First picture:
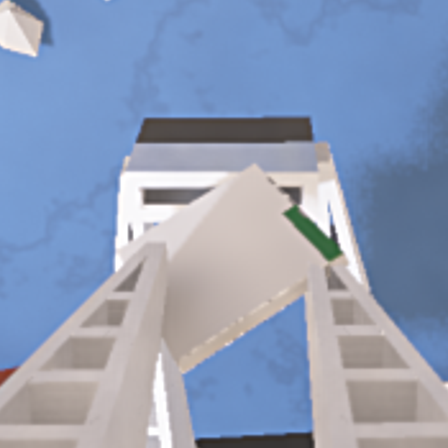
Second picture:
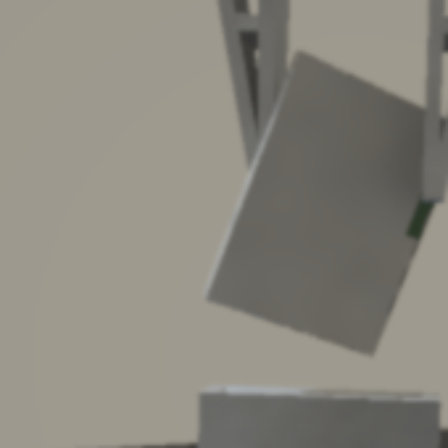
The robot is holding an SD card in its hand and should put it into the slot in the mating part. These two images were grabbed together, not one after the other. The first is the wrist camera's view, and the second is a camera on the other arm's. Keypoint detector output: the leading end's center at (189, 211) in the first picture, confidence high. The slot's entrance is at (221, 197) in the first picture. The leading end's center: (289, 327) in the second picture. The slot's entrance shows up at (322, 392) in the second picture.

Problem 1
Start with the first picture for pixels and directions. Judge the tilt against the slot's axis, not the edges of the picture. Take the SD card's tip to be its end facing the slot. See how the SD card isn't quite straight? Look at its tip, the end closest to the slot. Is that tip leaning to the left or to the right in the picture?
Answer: Left
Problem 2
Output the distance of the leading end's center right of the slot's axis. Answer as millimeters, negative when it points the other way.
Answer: -4.6
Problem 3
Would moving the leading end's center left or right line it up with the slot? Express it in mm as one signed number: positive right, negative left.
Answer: +4.6
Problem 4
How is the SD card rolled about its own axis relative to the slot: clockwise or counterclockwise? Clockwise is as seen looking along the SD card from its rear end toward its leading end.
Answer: counterclockwise
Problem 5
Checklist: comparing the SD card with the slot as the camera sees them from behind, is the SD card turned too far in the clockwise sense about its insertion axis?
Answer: No
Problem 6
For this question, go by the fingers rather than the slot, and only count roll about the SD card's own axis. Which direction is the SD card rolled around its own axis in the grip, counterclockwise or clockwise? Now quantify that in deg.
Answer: 26° counterclockwise
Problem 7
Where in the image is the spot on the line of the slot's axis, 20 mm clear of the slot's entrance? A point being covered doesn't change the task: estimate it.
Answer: (216, 253)
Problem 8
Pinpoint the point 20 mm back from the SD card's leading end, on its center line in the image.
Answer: (232, 269)
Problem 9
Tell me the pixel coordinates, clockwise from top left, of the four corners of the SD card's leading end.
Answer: (115, 249), (254, 162), (260, 173), (122, 260)
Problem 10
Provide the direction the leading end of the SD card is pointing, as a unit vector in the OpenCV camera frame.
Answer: [-0.35, -0.27, 0.90]
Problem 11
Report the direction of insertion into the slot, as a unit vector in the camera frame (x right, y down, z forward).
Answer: [0.00, -0.28, 0.96]
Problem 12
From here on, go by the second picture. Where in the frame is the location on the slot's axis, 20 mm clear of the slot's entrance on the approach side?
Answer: (326, 234)
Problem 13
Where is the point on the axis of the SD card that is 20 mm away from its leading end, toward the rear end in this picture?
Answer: (347, 180)
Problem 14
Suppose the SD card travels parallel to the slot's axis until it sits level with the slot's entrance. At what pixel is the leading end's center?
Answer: (288, 389)
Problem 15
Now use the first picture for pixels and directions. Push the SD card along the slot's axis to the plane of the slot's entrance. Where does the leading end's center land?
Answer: (192, 190)
